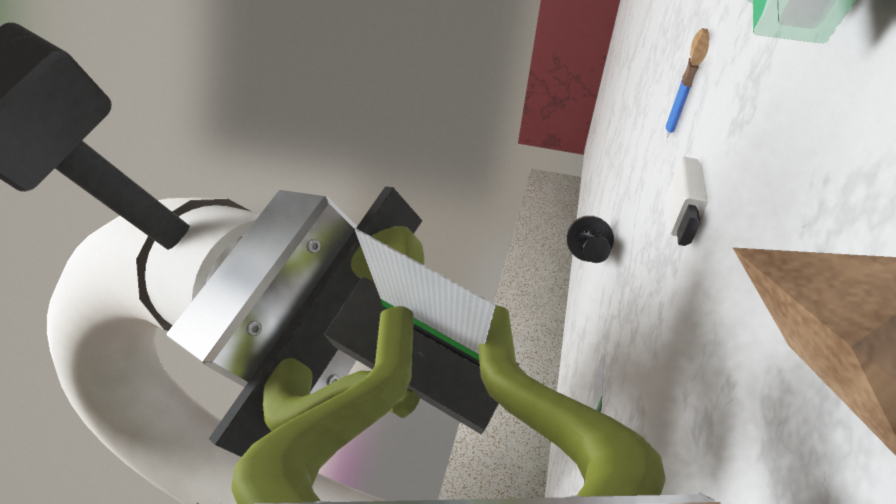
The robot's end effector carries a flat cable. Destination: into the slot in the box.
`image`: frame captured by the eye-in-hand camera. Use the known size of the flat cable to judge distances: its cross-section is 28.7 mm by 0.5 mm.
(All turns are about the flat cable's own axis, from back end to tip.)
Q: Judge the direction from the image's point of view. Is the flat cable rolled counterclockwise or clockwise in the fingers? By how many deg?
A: 31° clockwise
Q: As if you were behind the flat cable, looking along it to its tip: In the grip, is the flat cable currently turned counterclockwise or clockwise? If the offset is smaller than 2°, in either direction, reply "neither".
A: Clockwise
